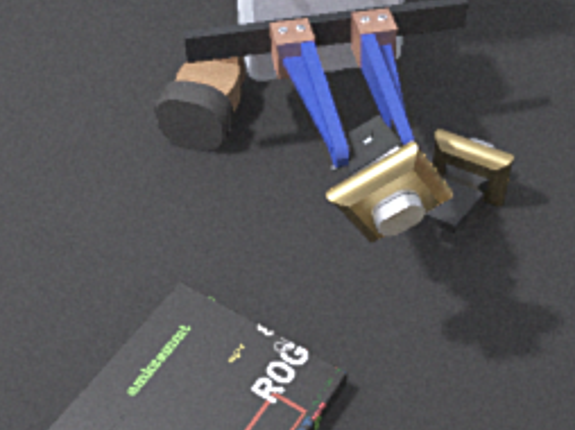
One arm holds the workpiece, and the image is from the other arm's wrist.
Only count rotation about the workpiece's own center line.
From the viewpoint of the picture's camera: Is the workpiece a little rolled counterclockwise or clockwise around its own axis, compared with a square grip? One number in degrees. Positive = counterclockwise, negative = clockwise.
30
